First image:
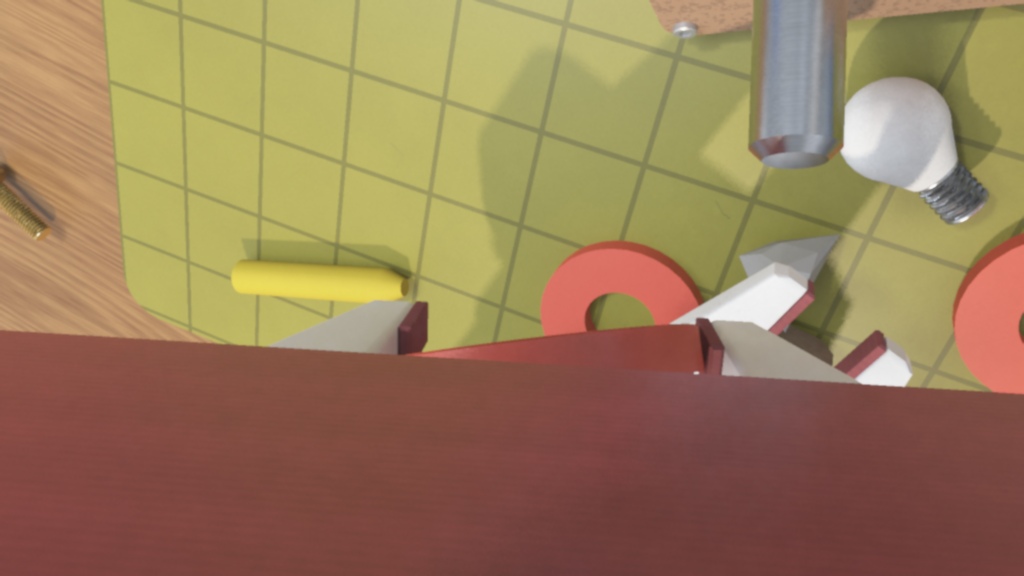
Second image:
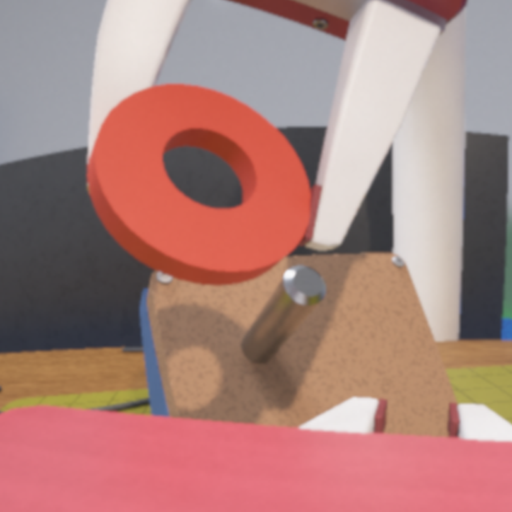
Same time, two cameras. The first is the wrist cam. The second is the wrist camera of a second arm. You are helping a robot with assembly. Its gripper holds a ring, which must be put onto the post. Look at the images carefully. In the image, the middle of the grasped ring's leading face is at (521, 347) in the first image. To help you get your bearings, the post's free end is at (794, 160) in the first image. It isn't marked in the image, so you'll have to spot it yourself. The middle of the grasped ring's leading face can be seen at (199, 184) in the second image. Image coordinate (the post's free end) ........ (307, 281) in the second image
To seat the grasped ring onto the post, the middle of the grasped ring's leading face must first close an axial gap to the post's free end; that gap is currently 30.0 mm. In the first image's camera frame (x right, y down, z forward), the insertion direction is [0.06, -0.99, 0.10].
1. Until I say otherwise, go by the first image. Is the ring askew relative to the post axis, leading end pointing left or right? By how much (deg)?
10 degrees left
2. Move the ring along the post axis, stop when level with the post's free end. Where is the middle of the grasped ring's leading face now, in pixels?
(533, 150)
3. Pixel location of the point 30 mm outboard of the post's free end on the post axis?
(789, 363)
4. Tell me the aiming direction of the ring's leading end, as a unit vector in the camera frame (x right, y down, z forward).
[-0.12, -0.99, 0.11]
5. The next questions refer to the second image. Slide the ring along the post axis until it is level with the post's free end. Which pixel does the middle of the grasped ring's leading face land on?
(176, 255)
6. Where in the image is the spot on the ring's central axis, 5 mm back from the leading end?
(208, 170)
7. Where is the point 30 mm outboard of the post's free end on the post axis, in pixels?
(354, 223)
